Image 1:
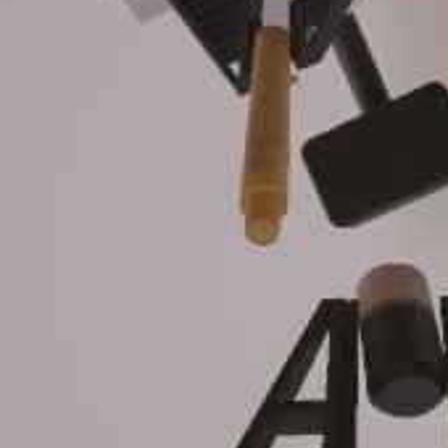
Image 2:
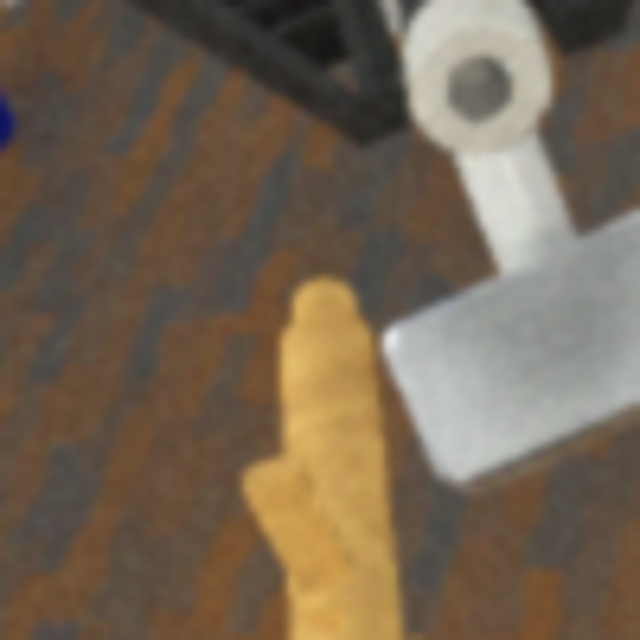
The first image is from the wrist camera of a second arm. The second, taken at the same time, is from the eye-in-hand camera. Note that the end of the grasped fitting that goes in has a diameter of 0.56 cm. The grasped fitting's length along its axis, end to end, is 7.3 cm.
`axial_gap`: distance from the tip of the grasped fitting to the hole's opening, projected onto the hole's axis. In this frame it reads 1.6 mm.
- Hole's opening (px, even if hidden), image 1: (392, 289)
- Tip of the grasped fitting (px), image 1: (262, 233)
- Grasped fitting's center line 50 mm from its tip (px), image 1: (271, 87)
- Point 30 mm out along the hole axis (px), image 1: (376, 190)
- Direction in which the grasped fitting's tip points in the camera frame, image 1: [0.09, 0.63, -0.77]
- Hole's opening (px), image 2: (480, 91)
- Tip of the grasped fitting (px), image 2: (324, 304)
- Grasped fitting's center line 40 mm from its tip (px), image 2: (342, 569)
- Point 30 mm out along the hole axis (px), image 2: (512, 261)
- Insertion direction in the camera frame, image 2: [-0.02, -0.64, 0.77]
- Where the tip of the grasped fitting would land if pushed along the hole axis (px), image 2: (323, 295)
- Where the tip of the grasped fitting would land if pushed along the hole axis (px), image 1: (261, 239)
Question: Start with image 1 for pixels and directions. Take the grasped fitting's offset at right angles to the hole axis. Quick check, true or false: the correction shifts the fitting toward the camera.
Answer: False
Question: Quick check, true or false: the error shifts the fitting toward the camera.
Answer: True
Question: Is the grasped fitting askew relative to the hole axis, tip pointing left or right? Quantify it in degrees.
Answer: Left, 1 degree
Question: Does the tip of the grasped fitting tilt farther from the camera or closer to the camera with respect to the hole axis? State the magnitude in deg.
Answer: 0 degrees
